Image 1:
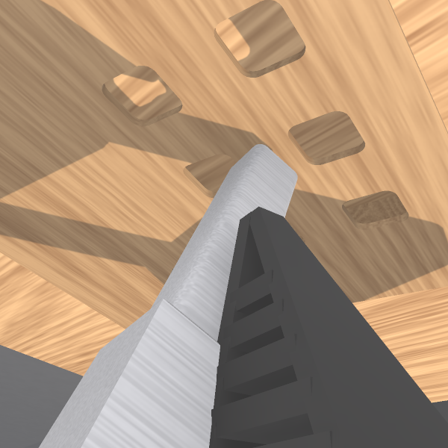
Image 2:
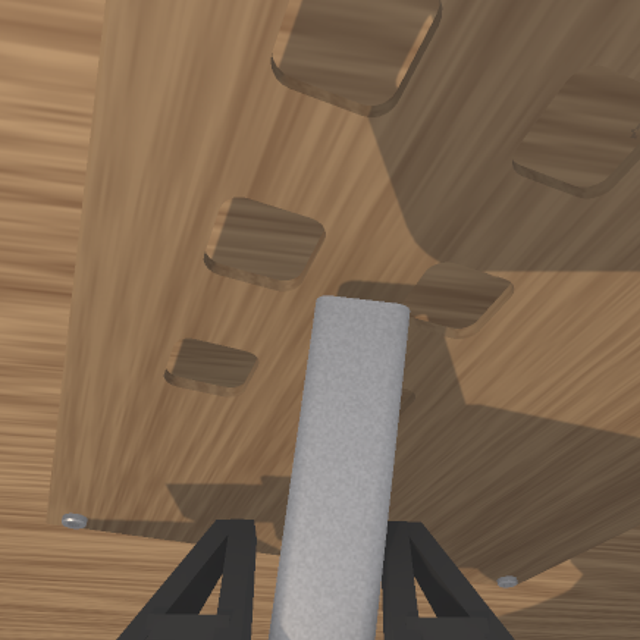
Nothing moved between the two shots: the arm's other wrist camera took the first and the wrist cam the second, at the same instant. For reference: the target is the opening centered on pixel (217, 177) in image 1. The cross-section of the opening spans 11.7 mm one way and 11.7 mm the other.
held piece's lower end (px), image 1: [262, 175]
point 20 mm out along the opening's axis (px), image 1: [204, 262]
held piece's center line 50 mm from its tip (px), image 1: [152, 420]
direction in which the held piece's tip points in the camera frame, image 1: [0.29, -0.48, 0.83]
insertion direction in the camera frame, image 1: [0.11, -0.74, 0.66]
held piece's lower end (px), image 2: [361, 317]
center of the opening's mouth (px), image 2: [453, 303]
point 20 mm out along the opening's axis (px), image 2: [474, 446]
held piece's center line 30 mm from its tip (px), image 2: [328, 588]
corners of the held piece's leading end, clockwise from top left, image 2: [315, 294], [411, 305], [401, 338], [317, 328]
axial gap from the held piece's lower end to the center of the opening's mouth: 5.0 mm
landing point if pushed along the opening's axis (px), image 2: [360, 285]
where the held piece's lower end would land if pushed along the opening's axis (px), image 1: [264, 155]
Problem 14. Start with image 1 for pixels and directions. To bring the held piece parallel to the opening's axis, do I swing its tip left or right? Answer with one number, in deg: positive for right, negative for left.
-11.9
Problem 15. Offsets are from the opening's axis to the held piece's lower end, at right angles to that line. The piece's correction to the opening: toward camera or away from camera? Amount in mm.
Away from camera, 8.2 mm.
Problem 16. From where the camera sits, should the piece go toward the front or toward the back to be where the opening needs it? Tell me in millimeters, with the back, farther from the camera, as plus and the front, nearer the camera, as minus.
+8.2 mm
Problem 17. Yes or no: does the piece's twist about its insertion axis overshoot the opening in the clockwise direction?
No
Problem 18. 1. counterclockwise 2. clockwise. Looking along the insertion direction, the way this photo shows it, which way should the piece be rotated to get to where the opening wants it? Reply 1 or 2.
2
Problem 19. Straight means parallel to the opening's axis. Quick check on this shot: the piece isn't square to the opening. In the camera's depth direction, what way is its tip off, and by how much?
Away from the camera, 16.7°
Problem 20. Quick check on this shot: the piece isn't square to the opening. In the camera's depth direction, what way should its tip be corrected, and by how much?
Toward the camera, 16.7°
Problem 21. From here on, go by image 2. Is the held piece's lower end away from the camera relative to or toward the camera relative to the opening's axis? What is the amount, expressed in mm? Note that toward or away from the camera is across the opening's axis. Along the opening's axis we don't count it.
toward, 5.1 mm
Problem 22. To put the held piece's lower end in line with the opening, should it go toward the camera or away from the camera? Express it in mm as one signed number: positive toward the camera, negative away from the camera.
-5.1
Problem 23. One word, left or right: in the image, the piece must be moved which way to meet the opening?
right
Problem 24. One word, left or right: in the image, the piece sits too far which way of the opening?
left
